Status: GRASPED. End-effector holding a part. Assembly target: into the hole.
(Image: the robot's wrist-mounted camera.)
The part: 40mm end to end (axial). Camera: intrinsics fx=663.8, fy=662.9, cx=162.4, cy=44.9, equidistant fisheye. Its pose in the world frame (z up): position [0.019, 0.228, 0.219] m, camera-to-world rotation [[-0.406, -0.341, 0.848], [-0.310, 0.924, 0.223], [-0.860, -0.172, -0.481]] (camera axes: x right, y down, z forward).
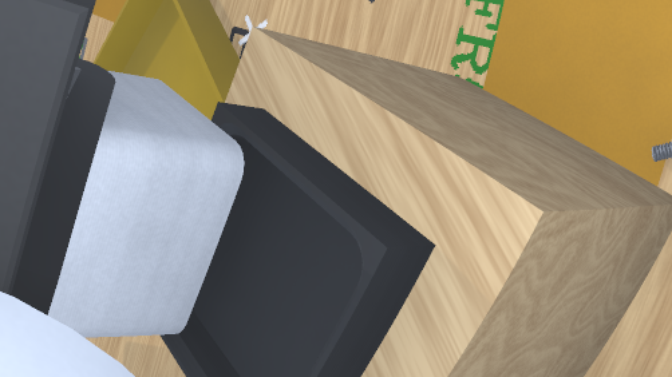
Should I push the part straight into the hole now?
Not yet. Twist the part 2.8 degrees clockwise, as seen from its tail end. Shift the part 16.9 mm toward the bottom of the picture and 26.7 mm to the near side. Then push it straight in.
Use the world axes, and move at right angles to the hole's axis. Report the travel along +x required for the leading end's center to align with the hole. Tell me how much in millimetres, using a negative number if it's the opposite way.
-31.6
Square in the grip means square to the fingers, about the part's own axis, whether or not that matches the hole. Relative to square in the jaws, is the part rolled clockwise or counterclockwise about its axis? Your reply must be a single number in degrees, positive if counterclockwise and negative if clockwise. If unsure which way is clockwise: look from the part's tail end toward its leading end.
+2.8
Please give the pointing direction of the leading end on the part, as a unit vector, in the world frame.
[0.00, 0.00, -1.00]
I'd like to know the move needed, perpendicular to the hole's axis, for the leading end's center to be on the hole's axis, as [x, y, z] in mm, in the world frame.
[-31.6, -0.9, 0.0]
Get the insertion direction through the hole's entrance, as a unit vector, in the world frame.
[0.00, 0.00, -1.00]
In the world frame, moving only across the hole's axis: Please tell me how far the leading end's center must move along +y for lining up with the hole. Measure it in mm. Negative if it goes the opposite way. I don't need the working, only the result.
-0.9
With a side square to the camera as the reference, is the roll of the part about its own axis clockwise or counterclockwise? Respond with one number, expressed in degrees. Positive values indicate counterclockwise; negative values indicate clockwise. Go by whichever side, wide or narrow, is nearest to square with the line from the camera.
-27.3
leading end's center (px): x=164, y=201
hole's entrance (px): x=236, y=285
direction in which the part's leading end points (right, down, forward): [0.86, 0.17, 0.48]
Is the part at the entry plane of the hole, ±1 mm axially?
yes
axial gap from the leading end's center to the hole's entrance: 0.2 mm
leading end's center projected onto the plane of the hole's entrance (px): x=164, y=201
